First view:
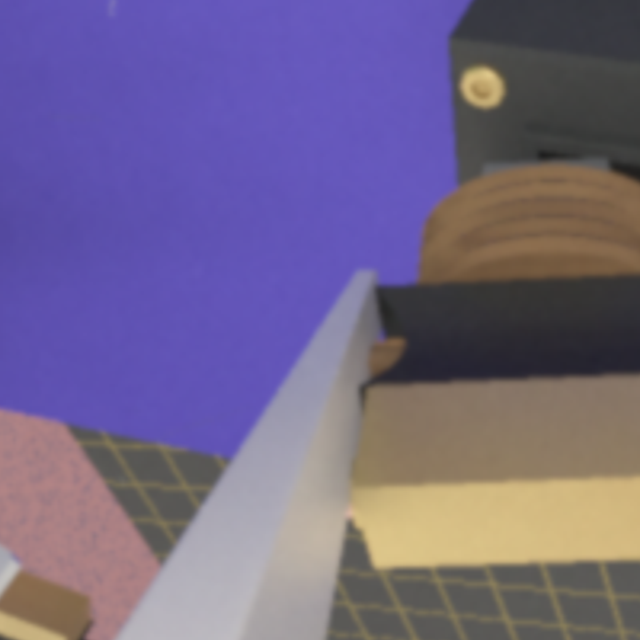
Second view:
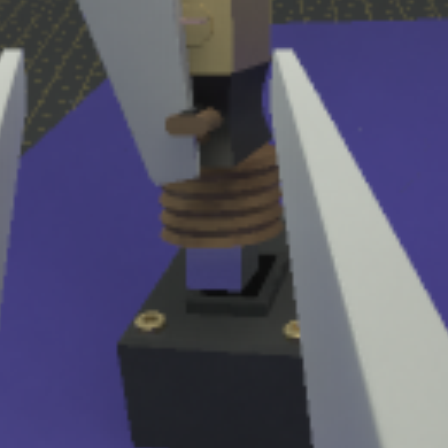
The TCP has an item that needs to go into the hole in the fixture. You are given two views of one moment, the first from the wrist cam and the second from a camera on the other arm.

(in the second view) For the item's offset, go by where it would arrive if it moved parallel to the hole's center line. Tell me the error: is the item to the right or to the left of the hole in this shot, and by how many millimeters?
To the left, 3 millimeters
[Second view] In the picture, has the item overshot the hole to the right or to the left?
It has overshot to the left.
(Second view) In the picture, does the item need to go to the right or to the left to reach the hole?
It needs to go to the right.
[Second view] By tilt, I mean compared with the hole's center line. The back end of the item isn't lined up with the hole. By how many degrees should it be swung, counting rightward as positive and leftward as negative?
-5°
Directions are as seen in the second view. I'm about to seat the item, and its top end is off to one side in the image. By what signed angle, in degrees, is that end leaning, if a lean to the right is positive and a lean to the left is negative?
5°
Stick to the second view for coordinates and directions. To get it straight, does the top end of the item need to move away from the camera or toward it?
Toward
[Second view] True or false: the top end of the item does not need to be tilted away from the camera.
True
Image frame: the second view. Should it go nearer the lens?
No
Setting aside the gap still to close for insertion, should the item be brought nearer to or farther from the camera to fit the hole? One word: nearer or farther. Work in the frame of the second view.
farther
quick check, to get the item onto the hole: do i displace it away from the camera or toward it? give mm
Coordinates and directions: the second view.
away from the camera, 6 mm
